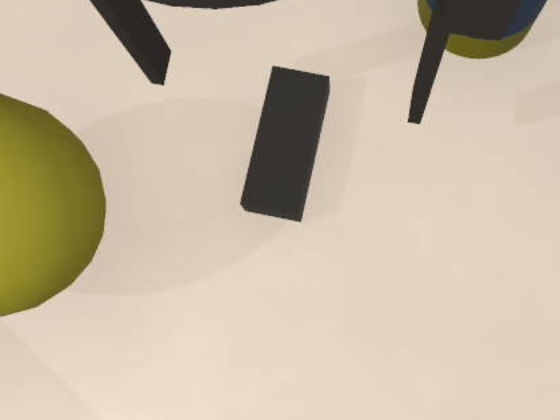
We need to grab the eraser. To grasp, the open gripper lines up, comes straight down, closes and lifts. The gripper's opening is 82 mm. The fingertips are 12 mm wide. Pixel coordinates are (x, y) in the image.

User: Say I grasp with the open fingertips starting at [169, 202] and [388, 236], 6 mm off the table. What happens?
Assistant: It's held firmly, and lifts cleanly.
